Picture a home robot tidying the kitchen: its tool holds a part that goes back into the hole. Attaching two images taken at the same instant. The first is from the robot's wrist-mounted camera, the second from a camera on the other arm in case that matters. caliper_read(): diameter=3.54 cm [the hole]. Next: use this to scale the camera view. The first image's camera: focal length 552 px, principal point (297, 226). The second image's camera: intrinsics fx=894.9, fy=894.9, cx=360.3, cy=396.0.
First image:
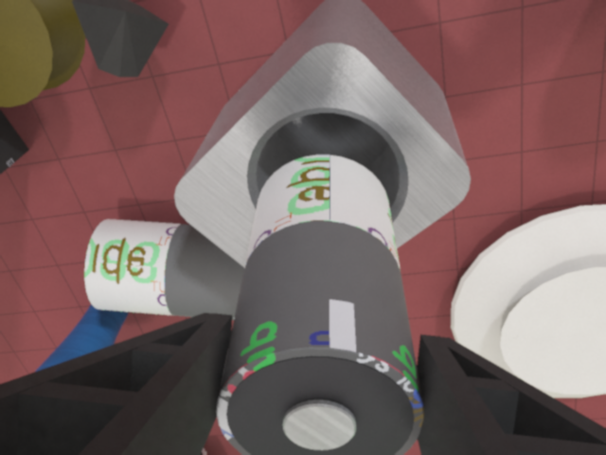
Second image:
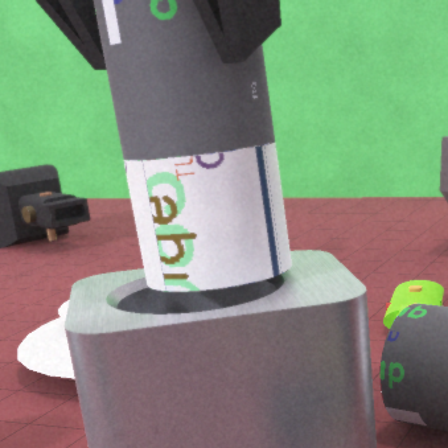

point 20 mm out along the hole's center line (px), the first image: (320, 229)
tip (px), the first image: (322, 213)
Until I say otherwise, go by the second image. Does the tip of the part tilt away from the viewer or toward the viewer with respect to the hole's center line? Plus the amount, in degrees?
3° toward
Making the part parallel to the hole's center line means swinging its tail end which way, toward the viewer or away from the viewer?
toward
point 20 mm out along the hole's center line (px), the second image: (184, 197)
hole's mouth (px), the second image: (196, 288)
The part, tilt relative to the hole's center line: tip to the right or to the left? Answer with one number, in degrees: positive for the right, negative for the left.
2
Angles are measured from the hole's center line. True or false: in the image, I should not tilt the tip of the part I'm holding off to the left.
False
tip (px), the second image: (220, 275)
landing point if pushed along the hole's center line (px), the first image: (323, 211)
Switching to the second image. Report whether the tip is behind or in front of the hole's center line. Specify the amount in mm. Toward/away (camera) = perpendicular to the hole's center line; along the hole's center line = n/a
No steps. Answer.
5.2 mm behind
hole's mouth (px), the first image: (326, 184)
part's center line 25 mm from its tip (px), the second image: (202, 163)
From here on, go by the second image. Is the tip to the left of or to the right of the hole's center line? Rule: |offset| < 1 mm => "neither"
right
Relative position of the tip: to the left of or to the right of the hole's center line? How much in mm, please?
5.7 mm right
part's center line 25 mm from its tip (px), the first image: (321, 277)
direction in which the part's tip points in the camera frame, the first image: [0.05, -0.56, 0.83]
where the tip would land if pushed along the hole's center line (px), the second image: (221, 279)
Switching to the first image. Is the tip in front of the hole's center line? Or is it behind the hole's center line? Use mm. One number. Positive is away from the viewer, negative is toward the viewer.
7.7
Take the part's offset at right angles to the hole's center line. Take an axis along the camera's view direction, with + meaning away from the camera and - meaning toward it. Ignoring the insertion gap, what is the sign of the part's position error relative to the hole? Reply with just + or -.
+
